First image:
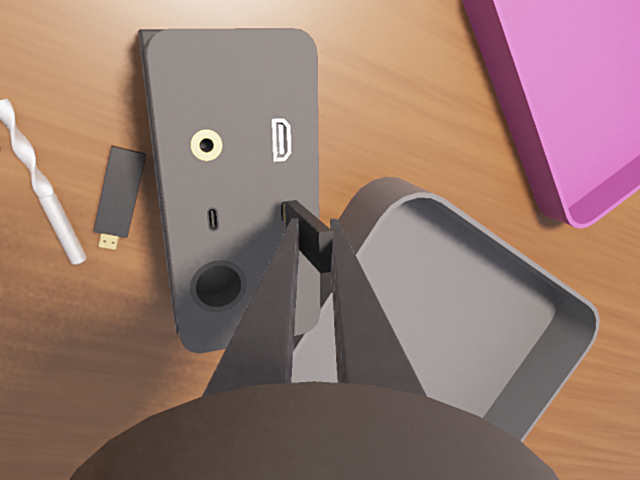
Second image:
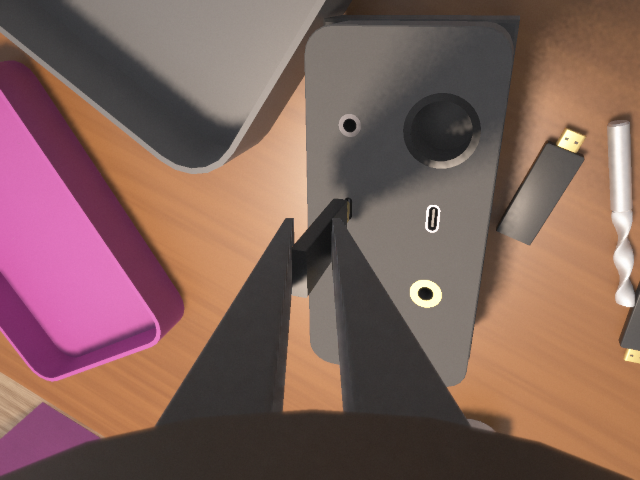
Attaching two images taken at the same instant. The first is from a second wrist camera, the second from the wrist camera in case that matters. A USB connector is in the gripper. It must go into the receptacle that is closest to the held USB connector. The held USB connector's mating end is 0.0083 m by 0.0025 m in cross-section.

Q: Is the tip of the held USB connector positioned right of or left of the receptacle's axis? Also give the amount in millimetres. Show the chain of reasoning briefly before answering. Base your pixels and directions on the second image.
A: Tip at [346, 211], receptacle at [348, 208]
Gap along the axis ≈ 2.6 mm
Pushed straight in, it lands at [348, 208]
Its miss has a component of 0.2 px left
Scale that way ≈ 2.72 px/mm
Offset = 0.2 / 2.72 = 0.1 mm
So: Left, 0.1 mm
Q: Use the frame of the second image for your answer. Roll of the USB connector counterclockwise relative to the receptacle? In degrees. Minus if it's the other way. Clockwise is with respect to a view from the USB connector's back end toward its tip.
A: 0
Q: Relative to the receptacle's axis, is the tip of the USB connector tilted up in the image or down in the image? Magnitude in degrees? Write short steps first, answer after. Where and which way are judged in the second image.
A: Tip at [346, 211]
30 mm back along its center line: [318, 247]
If it were straight, that would be at [318, 247]
The difference has a component of 0.1 px down in the image
At about 2.92 px/mm, that's 0.1 / 2.92 = 0.0 mm
Its back end leans asin(0.0 / 30) = 0° that way
So: 0 deg
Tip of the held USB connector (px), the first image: [286, 213]
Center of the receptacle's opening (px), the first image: [284, 211]
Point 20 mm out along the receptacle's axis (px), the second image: [331, 231]
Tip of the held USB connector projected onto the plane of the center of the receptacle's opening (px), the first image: [284, 211]
